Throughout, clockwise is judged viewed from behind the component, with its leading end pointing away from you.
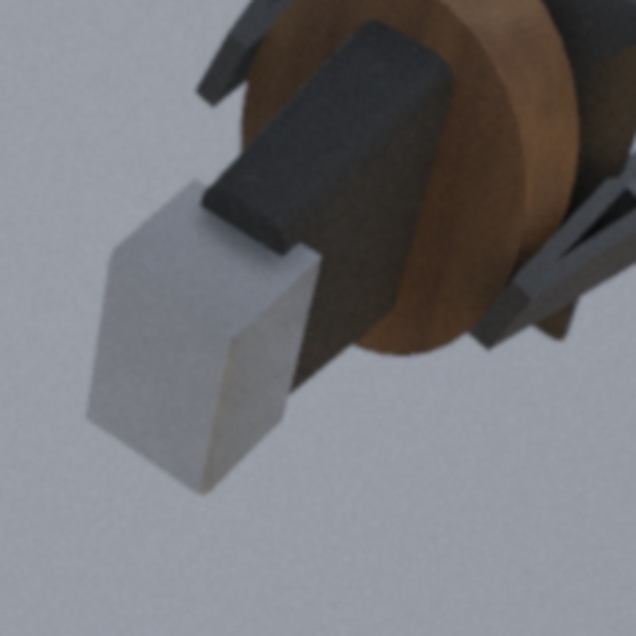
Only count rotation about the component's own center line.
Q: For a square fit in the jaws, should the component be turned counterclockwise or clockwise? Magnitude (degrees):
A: 15 degrees counterclockwise
